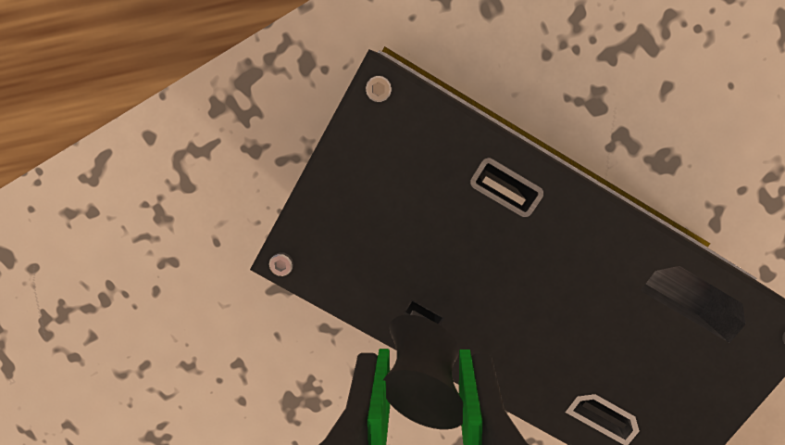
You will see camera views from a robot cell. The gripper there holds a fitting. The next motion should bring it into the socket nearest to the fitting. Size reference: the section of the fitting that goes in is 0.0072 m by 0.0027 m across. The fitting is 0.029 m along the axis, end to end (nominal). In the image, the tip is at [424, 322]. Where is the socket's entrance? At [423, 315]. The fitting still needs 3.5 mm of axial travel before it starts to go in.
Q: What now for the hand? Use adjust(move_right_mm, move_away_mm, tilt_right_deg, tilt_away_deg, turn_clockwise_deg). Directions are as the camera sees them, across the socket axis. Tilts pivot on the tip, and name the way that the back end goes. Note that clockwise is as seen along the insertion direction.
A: adjust(-0.1, -0.1, 0, 0, 0)

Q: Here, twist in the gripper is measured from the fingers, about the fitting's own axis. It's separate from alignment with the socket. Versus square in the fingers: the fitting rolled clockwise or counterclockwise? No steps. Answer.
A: Clockwise
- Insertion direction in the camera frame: [0.05, -0.26, 0.97]
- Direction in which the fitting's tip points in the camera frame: [0.05, -0.26, 0.97]
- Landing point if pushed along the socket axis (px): [424, 315]
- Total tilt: 0°
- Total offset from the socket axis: 0.1 mm
